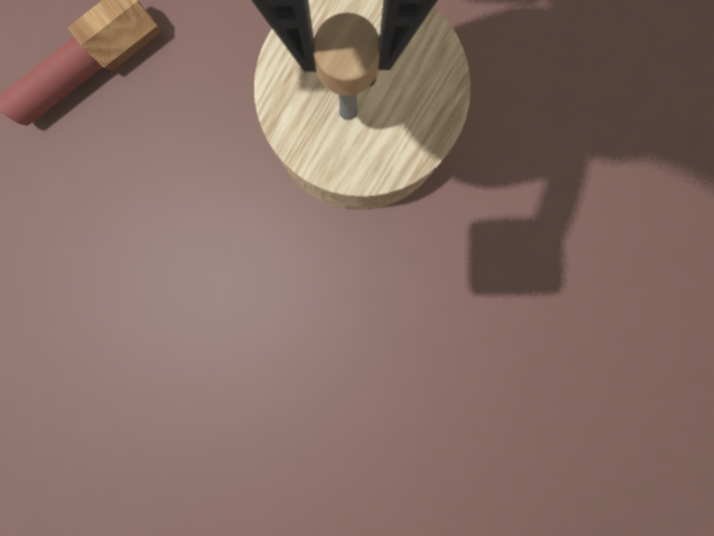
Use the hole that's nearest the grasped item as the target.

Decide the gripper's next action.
It's lined up and straight, so guide it straight in.
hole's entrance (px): (348, 111)
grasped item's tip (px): (348, 110)
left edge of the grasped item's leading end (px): (339, 110)
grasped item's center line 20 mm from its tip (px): (347, 77)
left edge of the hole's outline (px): (339, 111)
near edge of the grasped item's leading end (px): (348, 119)
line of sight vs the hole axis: 27.8 degrees
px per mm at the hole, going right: 2.6
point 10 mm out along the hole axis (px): (347, 96)
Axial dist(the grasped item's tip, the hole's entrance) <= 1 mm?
yes
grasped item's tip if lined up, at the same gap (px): (348, 111)
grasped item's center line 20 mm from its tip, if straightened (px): (347, 77)
